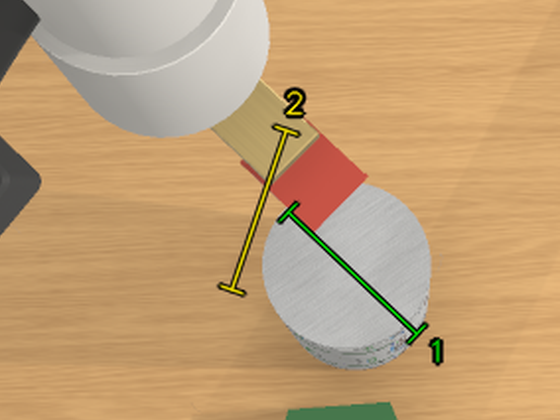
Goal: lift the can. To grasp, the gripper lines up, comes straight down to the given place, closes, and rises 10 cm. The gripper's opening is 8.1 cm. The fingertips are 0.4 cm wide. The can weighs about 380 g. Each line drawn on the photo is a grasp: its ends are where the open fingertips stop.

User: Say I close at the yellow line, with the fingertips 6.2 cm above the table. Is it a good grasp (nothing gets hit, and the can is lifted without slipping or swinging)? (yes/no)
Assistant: no
